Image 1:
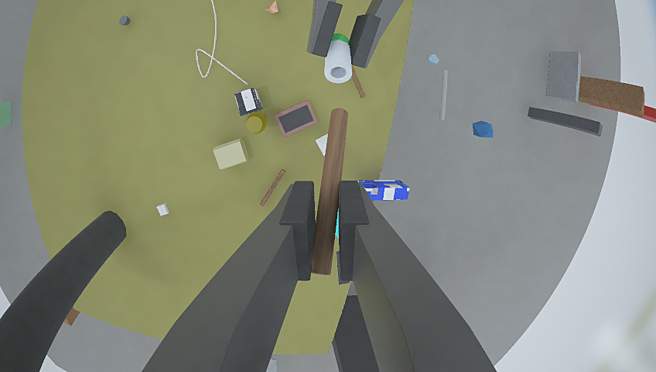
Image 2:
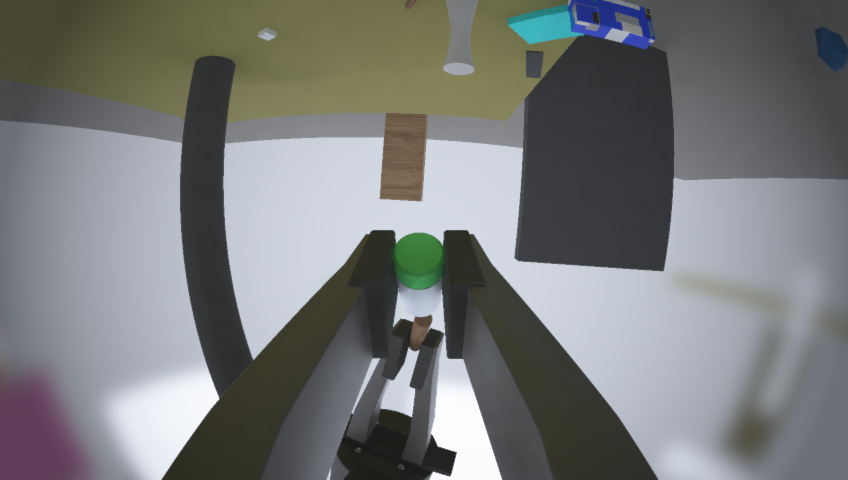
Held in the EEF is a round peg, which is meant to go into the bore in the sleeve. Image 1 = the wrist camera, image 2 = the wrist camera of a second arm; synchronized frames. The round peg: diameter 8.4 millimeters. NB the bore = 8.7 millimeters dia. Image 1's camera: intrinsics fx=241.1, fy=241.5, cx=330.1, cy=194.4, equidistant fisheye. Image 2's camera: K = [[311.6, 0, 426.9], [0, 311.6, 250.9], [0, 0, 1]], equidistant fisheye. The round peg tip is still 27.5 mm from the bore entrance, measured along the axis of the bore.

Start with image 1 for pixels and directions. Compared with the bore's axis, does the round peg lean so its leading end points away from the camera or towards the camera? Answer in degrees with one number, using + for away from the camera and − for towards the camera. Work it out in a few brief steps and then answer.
If it were straight, the round peg would be seen about 50° from end-on
It's seen about 54° from end-on
Its rear end leans 54 - 50 = 4° away from the camera, so its leading end points towards the camera
Answer: -4
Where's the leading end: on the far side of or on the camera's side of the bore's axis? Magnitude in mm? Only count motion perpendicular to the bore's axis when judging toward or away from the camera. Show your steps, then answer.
Image 1: leading end at (339, 112), bore at (338, 73)
Image 2: leading end at (423, 318), bore at (420, 298)
Let g be the gap along the axis, d the offset away from image 1's camera, and s the offset to the right in image 1
s ≈ 0.0 mm
In image 1 it looks 19.5 mm out along the axis: 0.65 g + 0.76 d = 19.5
In image 2 it looks 9.5 mm out along the axis: 0.41 g - 0.83 d + 0.39 s = 9.5
Solving: g = 27.5 mm, d = 2.1 mm
Answer: Far side, 2.1 mm
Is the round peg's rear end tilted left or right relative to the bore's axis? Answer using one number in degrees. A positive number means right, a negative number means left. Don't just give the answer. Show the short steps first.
Leading end at (339, 112)
50 mm back along its center line: (327, 213)
If it were straight, that would be at (342, 212)
The difference has a component of 14.9 px left
At about 2.47 px/mm, that's 14.9 / 2.47 = 6.0 mm
Its rear end leans asin(6.0 / 50) = 7° that way, so its leading end points right
Answer: -7
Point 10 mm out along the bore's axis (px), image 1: (338, 85)
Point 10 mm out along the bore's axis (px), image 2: (421, 308)
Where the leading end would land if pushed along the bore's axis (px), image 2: (422, 293)
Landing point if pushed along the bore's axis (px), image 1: (338, 76)
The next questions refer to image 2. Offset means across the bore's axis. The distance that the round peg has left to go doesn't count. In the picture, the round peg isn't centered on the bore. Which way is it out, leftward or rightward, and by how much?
Rightward, 0.8 mm
